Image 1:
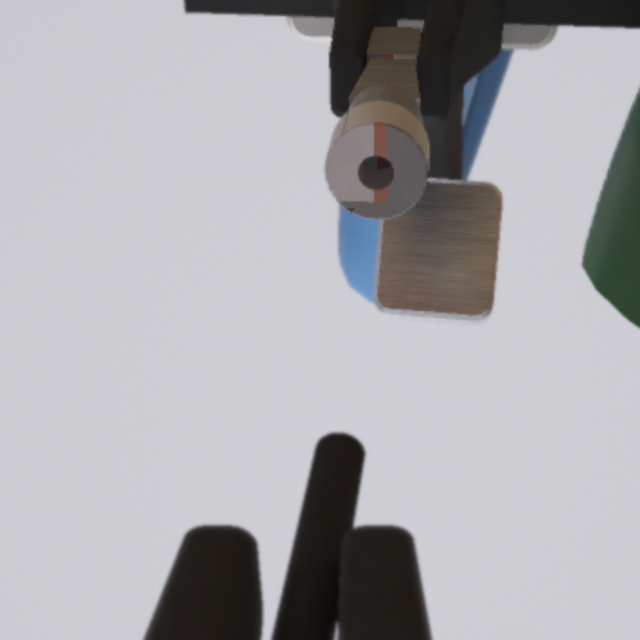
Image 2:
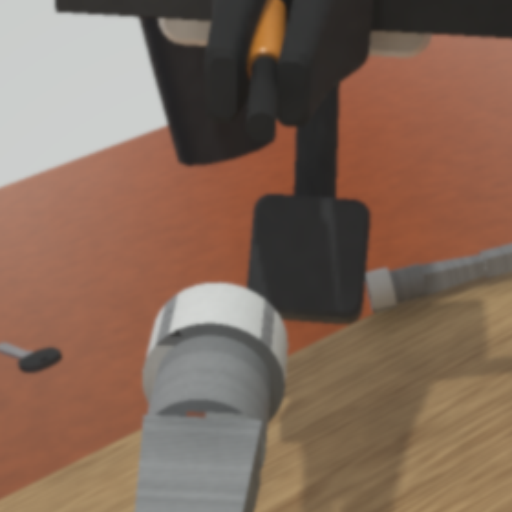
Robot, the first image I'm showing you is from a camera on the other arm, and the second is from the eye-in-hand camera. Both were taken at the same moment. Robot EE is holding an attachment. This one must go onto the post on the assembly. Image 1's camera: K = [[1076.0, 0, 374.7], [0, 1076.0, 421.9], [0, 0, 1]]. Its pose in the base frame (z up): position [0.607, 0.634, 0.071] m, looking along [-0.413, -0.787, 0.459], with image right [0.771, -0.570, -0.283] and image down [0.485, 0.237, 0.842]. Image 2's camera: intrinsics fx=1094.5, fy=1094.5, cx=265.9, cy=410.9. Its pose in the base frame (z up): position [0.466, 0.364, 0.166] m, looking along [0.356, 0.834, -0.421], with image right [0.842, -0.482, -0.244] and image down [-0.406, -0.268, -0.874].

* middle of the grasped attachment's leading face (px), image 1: [376, 173]
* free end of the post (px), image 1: [340, 452]
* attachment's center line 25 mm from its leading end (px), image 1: [385, 116]
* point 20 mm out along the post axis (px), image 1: [360, 351]
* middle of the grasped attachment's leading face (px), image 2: [220, 341]
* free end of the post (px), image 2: [261, 127]
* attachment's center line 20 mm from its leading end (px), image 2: [205, 436]
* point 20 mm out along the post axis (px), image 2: [258, 171]
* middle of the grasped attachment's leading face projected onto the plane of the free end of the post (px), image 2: [242, 122]
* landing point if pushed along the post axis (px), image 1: [309, 455]

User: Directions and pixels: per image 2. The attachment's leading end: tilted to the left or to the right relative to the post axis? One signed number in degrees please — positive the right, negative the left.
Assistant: 2

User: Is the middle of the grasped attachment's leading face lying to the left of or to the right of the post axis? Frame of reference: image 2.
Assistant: left

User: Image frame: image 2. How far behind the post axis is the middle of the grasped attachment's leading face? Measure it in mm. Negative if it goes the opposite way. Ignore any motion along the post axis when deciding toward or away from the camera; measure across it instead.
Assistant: -1

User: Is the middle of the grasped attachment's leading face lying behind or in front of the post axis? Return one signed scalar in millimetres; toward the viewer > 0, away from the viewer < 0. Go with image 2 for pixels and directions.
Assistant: 1

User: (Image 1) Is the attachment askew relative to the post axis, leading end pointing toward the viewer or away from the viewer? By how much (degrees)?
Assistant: 0 degrees
